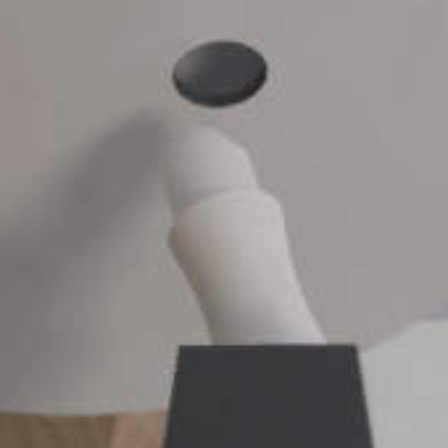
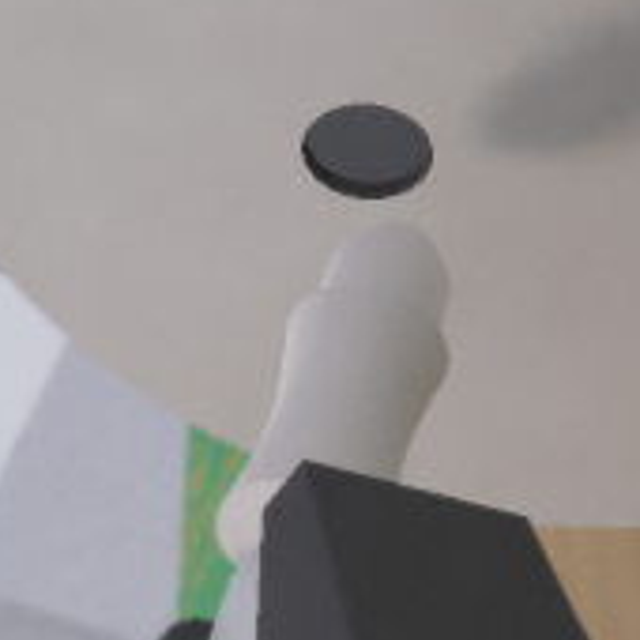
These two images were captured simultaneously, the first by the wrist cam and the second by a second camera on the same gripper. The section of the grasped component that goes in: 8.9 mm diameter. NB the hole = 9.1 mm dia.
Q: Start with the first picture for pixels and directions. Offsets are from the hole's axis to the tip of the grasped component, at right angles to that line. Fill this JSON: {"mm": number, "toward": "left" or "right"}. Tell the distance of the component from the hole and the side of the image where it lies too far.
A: {"mm": 3, "toward": "left"}
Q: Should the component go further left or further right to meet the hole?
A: right
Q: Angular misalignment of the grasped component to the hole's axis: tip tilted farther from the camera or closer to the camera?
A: Closer
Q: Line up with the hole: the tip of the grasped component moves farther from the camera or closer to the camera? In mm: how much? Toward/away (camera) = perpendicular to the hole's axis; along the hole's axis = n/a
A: 0 mm
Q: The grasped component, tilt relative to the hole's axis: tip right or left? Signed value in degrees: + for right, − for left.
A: -11
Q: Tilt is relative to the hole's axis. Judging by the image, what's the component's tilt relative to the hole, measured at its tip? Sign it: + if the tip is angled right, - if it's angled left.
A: -11°
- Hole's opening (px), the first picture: (220, 75)
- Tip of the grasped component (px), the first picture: (196, 145)
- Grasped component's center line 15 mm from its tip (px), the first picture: (238, 266)
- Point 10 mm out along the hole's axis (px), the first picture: (229, 151)
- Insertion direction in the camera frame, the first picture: [-0.11, -0.87, 0.49]
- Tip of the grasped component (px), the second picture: (400, 250)
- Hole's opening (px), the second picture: (367, 152)
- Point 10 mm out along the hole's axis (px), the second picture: (356, 253)
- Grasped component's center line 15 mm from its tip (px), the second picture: (352, 393)
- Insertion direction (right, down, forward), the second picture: [0.09, -0.83, 0.55]
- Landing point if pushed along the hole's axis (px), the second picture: (408, 164)
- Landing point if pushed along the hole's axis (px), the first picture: (189, 80)
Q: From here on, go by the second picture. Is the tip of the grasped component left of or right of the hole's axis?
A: Right
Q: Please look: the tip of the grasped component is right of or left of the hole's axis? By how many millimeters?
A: 3 mm right
